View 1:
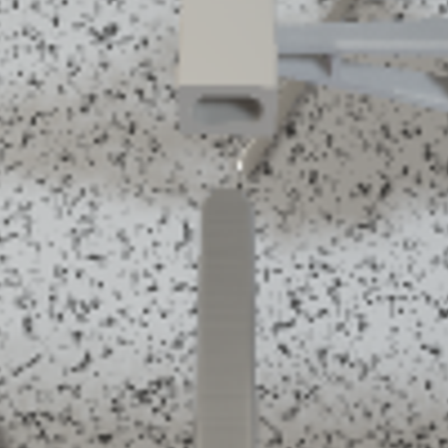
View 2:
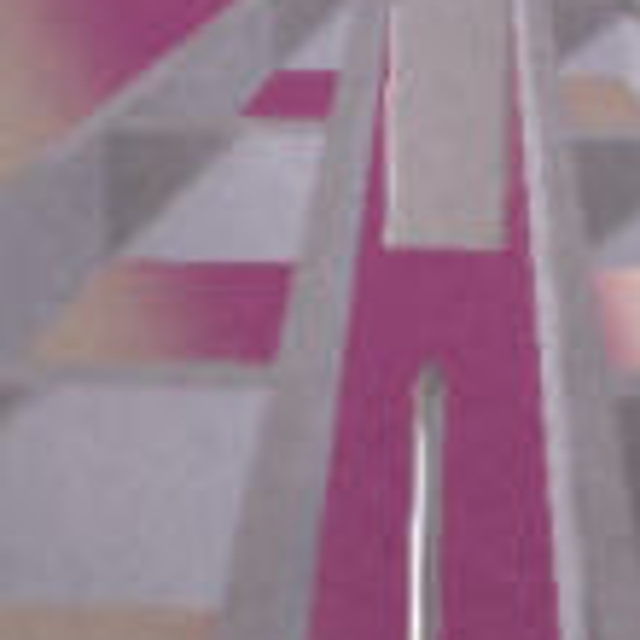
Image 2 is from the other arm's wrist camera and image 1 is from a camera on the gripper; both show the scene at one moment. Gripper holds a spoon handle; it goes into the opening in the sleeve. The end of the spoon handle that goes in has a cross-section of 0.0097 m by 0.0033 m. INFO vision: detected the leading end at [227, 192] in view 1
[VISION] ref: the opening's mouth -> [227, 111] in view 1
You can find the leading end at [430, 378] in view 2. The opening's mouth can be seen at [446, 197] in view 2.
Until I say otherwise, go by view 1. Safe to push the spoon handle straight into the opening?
Yes. It's lined up and straight, so slide it straight in.
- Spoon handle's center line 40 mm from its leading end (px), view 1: [225, 377]
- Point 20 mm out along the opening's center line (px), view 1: [226, 187]
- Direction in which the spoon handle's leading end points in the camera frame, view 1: [-0.01, -0.81, 0.58]
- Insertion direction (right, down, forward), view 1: [-0.01, -0.81, 0.58]
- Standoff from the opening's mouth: 22.5 mm
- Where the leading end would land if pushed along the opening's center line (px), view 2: [435, 197]
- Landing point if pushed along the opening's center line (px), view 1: [227, 106]
